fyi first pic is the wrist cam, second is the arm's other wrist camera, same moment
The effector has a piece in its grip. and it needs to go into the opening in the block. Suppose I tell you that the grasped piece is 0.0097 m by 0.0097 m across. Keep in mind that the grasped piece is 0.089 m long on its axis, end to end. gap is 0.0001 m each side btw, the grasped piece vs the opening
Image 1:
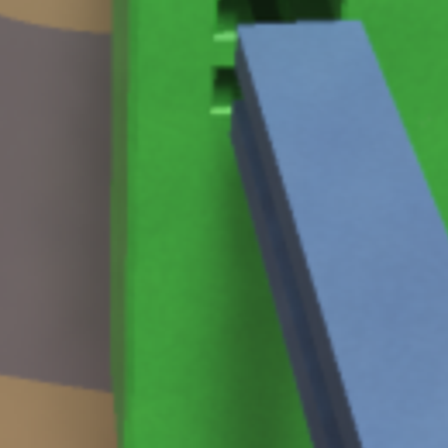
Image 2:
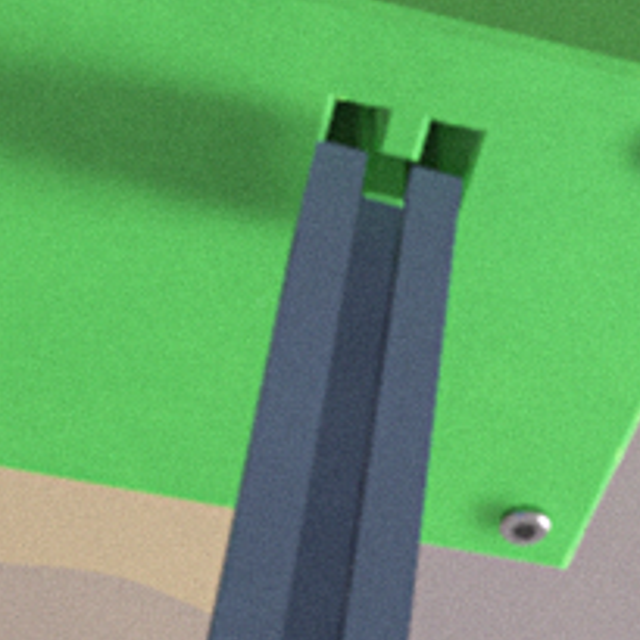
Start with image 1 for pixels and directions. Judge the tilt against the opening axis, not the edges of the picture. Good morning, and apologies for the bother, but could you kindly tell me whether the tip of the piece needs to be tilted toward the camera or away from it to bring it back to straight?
Away

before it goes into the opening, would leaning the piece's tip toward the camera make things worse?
yes

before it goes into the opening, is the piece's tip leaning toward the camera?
yes

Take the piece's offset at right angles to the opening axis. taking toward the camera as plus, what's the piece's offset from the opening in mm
-1.2 mm

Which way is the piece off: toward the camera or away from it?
Away from the camera, 1.2 mm.

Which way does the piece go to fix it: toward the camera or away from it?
Toward the camera, 1.2 mm.
